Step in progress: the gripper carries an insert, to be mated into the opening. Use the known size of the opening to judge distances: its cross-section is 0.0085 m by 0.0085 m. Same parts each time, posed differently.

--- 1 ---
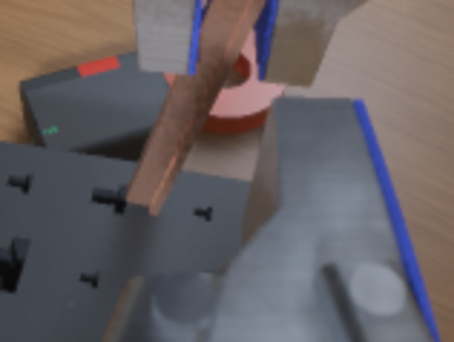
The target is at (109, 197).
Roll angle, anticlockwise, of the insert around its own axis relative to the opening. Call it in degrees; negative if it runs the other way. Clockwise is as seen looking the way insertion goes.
5.4

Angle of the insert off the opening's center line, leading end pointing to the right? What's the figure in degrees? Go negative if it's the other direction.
-12.7

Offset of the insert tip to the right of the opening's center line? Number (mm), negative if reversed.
8
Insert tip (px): (142, 199)
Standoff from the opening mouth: 2 mm

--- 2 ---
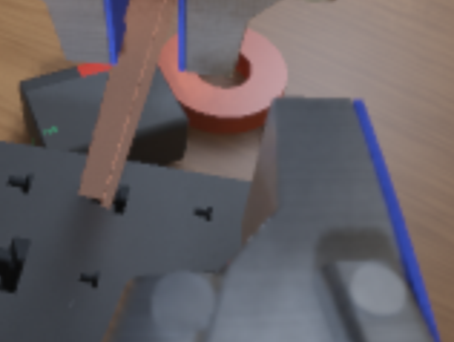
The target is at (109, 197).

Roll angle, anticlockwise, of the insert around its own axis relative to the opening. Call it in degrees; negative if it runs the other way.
4.6

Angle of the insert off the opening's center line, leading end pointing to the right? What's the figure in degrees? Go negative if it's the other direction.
-11.0

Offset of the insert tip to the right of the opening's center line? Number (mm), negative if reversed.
-3
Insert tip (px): (95, 192)
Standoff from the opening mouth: 1 mm

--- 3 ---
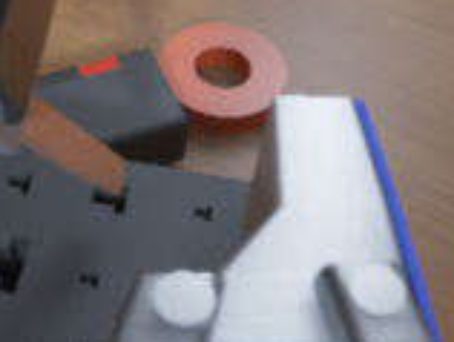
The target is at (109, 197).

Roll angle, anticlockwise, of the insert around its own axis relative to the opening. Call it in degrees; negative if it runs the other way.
-0.9

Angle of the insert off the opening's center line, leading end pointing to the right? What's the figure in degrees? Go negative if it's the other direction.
25.2

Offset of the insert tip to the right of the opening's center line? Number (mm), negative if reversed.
0
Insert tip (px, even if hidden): (107, 178)
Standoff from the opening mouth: 11 mm

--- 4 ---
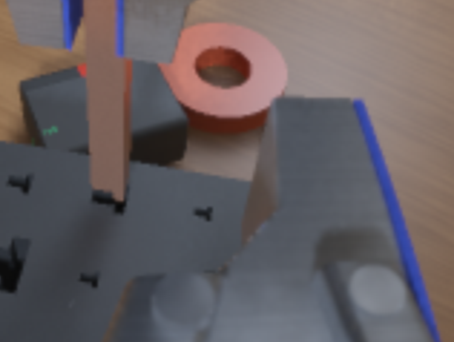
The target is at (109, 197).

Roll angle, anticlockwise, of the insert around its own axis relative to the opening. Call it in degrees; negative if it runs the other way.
0.0

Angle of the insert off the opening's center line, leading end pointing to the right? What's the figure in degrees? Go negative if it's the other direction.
0.0

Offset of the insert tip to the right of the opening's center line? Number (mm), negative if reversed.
0
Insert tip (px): (109, 185)
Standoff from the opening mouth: 5 mm

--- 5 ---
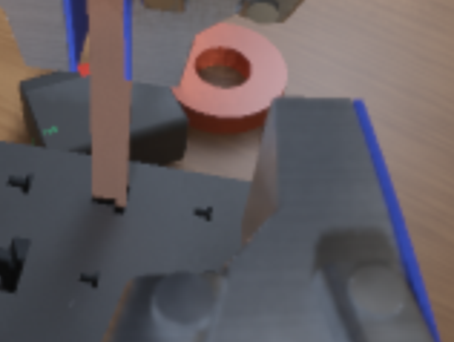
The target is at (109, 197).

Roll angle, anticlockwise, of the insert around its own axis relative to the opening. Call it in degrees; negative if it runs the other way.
7.7

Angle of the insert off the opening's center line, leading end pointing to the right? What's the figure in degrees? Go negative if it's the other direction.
-0.7

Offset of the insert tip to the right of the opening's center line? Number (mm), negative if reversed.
0
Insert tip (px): (110, 192)
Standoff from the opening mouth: 2 mm

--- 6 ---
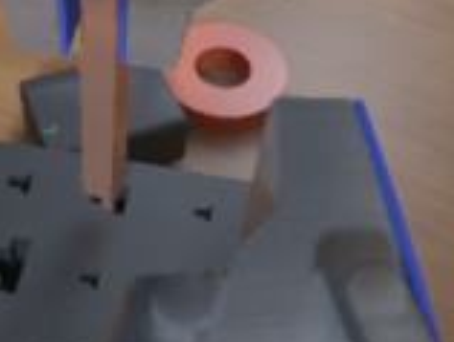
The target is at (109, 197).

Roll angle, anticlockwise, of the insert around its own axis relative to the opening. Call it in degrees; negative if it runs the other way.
-12.0

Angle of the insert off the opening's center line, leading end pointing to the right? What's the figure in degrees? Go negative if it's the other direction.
-1.4

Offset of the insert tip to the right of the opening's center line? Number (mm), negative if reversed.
-2
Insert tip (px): (101, 192)
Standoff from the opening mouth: 6 mm

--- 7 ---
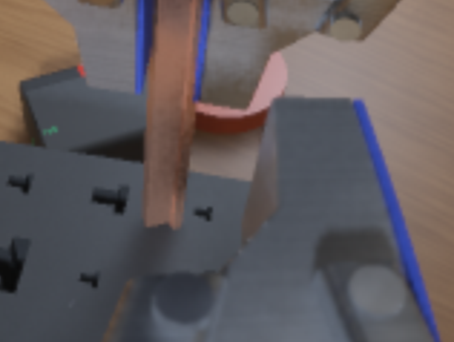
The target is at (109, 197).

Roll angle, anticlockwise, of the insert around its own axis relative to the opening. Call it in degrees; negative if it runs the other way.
25.8

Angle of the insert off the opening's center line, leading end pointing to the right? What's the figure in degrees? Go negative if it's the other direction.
0.0

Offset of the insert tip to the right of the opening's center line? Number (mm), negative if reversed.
12
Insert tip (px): (160, 218)
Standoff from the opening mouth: 1 mm

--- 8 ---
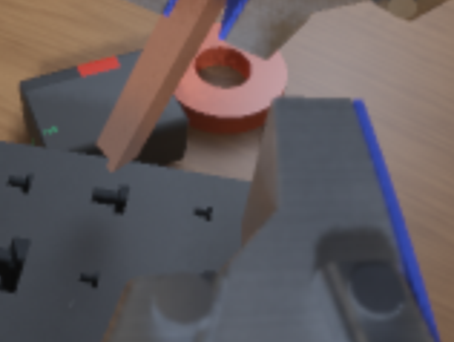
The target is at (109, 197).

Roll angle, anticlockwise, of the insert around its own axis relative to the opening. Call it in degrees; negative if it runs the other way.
-34.9

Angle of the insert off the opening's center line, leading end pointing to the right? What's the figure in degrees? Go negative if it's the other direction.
-17.1

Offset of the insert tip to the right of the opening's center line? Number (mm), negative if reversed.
1
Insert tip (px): (112, 153)
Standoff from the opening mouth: 12 mm
